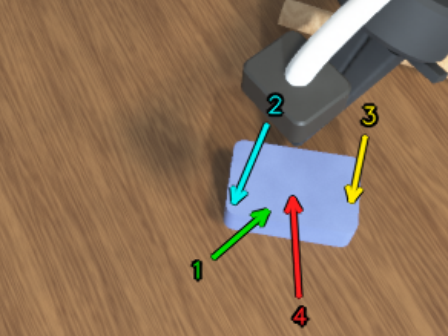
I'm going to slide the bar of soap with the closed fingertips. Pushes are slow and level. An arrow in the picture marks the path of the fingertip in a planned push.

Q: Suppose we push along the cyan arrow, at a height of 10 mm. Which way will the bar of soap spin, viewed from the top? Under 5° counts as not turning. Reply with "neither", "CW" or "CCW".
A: CCW
